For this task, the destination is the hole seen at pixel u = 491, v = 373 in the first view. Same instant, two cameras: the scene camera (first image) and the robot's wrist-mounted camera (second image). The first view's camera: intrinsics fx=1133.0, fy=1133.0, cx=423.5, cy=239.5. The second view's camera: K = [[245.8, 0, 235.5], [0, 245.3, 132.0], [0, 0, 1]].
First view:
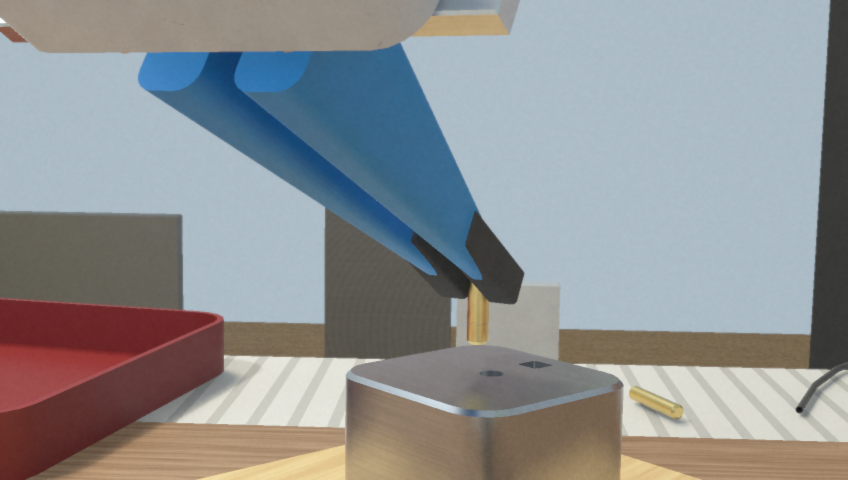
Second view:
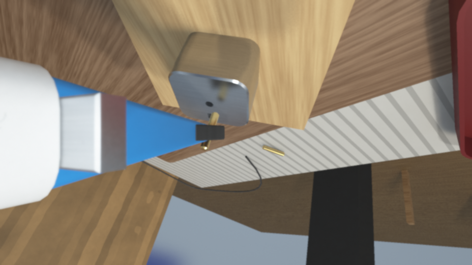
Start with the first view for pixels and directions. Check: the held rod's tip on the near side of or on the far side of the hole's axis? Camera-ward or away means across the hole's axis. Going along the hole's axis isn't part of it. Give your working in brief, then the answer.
The first view: tip at (477, 343), hole at (491, 373)
The second view: tip at (215, 113), hole at (209, 104)
Let g be the gap along the axis, d the offset away from the first view's camera, and s the offset to the right in the first view
s ≈ -3.7 mm
In the first view it looks 7.3 mm out along the axis: 0.97 g + 0.24 d = 7.3
In the second view it looks 6.4 mm across the axis (right is positive): 0.91 d - 0.42 s = 6.4
Solving: g = 6.2 mm, d = 5.3 mm
=> Far side
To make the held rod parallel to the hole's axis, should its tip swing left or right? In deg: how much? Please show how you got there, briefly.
Tip at (477, 343)
10 mm back along its center line: (478, 303)
If it were straight, that would be at (478, 303)
The difference has a component of 0.0 px right
At about 4.04 px/mm, that's 0.0 / 4.04 = 0.0 mm
Its rear end leans asin(0.0 / 10) = 0° that way
=> 0°
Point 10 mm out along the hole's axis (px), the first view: (492, 333)
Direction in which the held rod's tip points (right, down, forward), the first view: [-0.01, 0.99, 0.12]
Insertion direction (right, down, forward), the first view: [-0.01, 0.99, 0.12]
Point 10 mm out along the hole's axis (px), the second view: (205, 115)
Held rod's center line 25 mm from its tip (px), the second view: (205, 144)
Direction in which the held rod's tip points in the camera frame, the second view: [0.23, -0.84, 0.48]
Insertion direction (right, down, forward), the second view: [0.23, -0.84, 0.48]
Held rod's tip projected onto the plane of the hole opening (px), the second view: (218, 106)
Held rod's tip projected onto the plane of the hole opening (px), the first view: (476, 368)
